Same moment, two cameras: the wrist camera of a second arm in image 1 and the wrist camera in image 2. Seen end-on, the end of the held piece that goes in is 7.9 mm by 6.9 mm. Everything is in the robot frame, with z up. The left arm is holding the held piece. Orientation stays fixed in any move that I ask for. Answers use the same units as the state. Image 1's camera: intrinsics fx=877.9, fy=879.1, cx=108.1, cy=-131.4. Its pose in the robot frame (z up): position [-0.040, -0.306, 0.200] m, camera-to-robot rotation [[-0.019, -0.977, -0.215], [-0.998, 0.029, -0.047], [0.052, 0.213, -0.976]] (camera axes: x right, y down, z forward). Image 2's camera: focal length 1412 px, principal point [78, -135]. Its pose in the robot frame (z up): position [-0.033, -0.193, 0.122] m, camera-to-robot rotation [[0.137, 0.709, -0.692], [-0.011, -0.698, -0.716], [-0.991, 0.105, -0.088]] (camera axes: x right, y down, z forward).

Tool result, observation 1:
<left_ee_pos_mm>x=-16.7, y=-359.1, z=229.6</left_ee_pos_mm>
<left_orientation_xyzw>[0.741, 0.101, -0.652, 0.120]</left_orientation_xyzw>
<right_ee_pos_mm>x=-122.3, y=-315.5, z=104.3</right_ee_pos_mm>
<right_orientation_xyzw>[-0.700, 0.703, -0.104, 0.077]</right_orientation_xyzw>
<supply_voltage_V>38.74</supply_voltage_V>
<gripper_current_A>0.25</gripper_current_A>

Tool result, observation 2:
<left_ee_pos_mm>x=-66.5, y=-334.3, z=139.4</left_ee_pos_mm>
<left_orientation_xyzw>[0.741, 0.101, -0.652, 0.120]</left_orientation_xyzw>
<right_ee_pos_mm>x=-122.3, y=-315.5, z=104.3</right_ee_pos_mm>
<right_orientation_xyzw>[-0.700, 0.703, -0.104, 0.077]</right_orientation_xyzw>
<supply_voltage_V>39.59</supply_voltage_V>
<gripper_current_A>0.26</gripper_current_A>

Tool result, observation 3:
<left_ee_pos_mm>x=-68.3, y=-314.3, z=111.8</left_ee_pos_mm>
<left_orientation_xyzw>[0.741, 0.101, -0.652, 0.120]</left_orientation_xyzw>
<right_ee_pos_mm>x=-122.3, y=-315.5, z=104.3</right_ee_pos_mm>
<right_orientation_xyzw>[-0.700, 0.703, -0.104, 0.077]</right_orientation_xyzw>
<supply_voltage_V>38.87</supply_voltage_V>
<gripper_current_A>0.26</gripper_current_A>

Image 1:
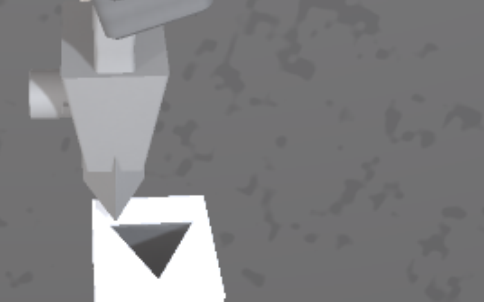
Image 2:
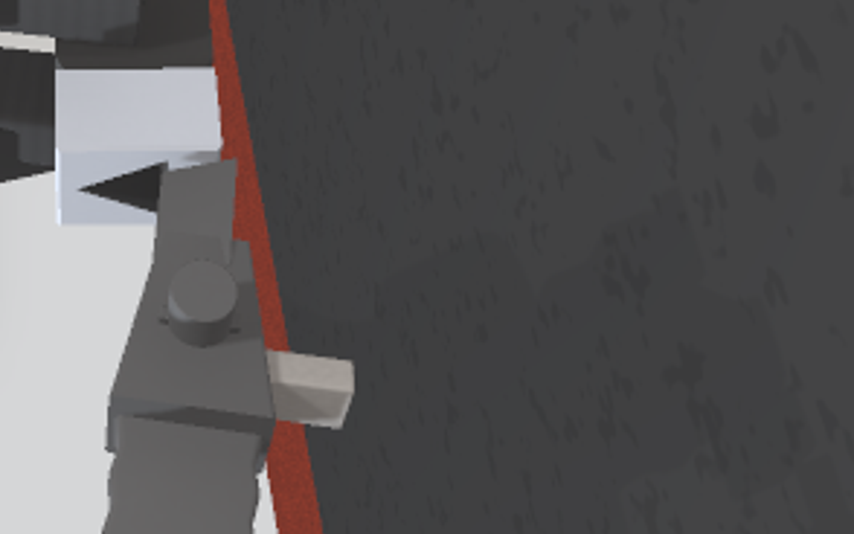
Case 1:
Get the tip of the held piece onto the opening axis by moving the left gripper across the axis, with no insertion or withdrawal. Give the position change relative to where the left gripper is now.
x=-0.9, y=-4.3, z=6.8
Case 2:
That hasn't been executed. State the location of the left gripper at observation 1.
x=-16.7, y=-359.1, z=229.6
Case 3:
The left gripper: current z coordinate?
111.8 mm
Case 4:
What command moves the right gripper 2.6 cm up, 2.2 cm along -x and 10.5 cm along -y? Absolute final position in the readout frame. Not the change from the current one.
x=-144.3, y=-420.5, z=130.3
